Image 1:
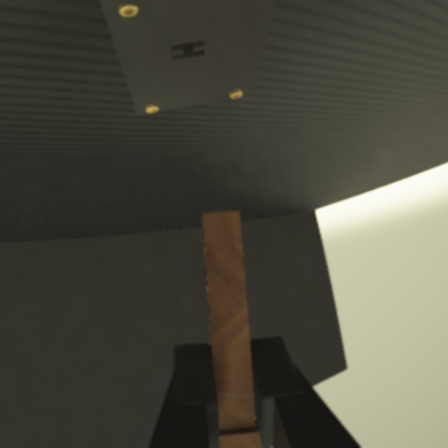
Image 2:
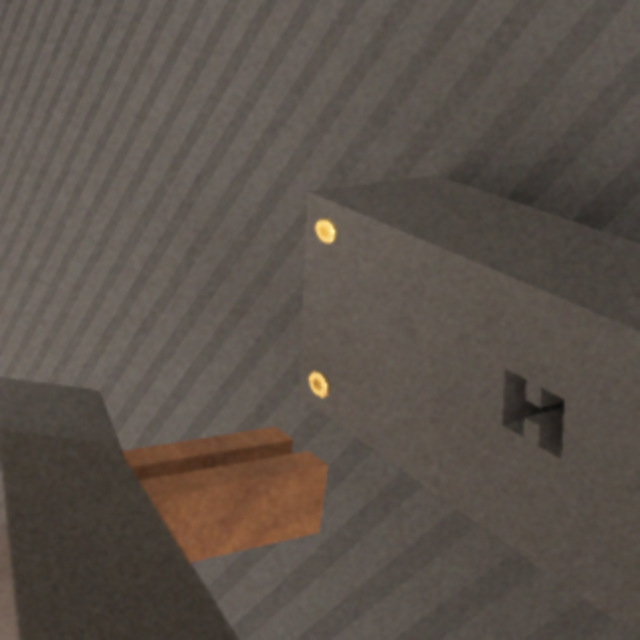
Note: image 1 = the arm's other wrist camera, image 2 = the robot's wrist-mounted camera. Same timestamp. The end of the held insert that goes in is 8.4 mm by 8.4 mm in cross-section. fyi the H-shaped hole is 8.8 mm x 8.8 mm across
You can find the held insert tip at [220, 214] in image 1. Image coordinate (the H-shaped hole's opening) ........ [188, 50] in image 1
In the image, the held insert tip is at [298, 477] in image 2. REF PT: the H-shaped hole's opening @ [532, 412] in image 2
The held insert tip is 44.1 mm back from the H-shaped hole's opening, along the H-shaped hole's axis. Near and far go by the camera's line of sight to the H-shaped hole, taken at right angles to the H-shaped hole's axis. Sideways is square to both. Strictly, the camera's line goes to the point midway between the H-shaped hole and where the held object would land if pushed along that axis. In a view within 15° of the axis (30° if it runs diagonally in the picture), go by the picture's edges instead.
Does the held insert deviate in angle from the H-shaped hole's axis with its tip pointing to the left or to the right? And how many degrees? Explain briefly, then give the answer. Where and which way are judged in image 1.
Tip at [220, 214]
50 mm back along its center line: [234, 420]
If it were straight, that would be at [257, 413]
The difference has a component of 23.3 px to the left
At about 4.34 px/mm, that's 23.3 / 4.34 = 5.4 mm
Its tail end leans asin(5.4 / 50) = 6° that way, so its tip points to the right
Answer: right, 6°
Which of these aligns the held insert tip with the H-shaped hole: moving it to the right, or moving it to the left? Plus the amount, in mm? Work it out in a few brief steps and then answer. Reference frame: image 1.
Tip at [220, 214], H-shaped hole at [188, 50]
Gap along the axis ≈ 44.1 mm
Pushed straight in, it lands at [187, 50]
Its miss has a component of 0.3 px to the left
Scale that way ≈ 3.74 px/mm
Offset = 0.3 / 3.74 = 0.1 mm
Answer: right, 0.1 mm
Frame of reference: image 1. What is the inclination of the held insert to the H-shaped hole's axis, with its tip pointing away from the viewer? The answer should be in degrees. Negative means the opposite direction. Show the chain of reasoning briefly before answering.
If it were straight, the held insert would be seen about 84° from end-on
It's seen about 80° from end-on
Its tail end leans 84 - 80 = 4° toward the viewer, so its tip points away from the viewer
Answer: +4
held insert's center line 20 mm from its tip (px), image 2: [176, 501]
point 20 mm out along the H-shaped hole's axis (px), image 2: [433, 440]
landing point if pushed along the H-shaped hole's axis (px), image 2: [532, 412]
